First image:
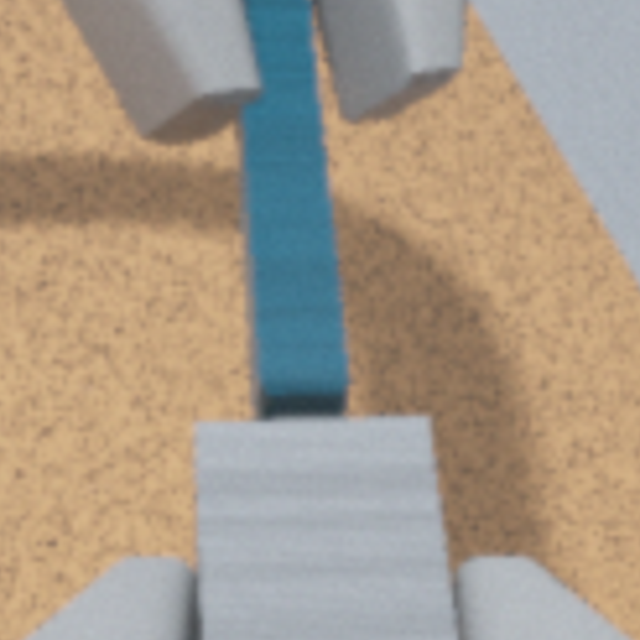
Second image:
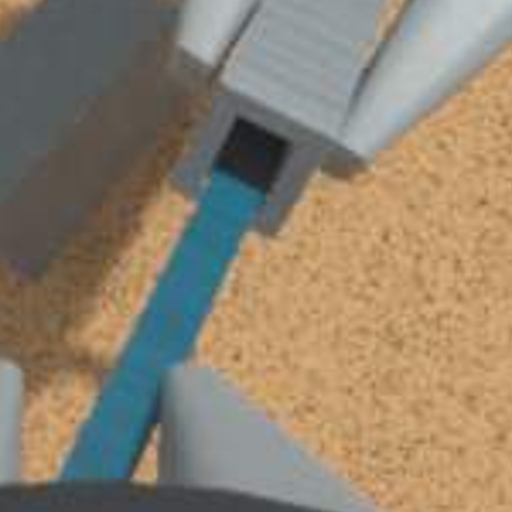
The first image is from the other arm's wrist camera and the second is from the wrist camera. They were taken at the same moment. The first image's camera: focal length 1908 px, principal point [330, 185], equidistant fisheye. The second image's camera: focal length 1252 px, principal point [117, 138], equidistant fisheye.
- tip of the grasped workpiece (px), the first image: [301, 438]
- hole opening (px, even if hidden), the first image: [304, 505]
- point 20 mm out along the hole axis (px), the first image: [288, 310]
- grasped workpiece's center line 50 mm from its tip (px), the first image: [269, 31]
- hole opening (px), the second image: [248, 165]
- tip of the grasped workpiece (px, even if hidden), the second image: [223, 209]
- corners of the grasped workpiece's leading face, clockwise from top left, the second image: [218, 171], [258, 191], [228, 245], [189, 226]
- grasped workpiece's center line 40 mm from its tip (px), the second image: [113, 435]
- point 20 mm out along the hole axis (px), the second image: [201, 263]
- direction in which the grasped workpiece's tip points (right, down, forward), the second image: [0.37, -0.61, 0.71]
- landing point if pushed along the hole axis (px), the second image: [241, 172]
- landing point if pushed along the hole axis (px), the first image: [308, 518]
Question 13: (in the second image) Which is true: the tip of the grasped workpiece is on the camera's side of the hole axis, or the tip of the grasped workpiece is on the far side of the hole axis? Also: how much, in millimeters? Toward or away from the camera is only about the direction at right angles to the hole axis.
far side, 1.9 mm
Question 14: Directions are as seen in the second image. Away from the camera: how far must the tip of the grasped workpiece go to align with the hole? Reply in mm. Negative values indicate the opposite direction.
-1.9
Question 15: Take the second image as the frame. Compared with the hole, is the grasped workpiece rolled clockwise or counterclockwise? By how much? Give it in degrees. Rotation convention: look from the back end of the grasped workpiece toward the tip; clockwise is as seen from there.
0°
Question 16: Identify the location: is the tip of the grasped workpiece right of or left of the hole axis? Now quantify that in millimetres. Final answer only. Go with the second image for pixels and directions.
left, 0.5 mm
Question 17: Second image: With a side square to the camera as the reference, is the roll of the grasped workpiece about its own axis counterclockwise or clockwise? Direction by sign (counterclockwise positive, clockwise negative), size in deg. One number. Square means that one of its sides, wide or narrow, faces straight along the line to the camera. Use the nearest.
-2
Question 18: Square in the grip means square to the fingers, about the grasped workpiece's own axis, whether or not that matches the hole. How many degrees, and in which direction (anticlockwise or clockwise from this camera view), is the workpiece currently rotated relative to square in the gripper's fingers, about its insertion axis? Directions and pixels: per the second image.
15°, clockwise
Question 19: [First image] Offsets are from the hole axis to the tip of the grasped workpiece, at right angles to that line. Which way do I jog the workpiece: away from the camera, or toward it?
toward
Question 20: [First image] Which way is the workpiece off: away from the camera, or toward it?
away
